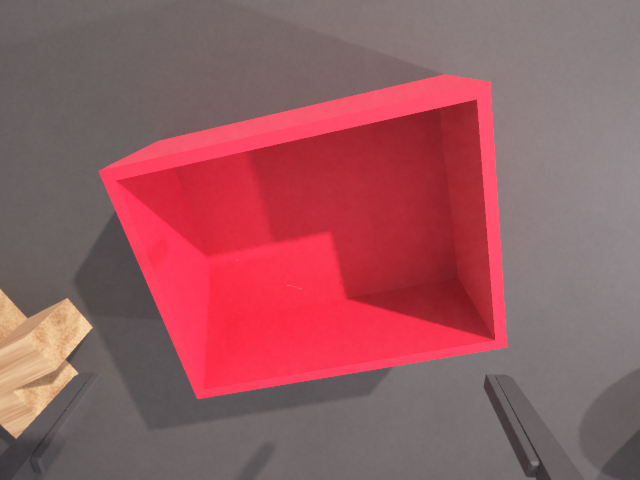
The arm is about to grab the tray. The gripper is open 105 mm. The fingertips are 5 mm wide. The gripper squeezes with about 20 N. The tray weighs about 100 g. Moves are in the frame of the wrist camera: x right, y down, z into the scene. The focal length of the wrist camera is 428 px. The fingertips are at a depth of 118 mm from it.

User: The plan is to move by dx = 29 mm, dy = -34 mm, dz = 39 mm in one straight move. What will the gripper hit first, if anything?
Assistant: Nothing

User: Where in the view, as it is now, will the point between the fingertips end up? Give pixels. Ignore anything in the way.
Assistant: (378, 251)
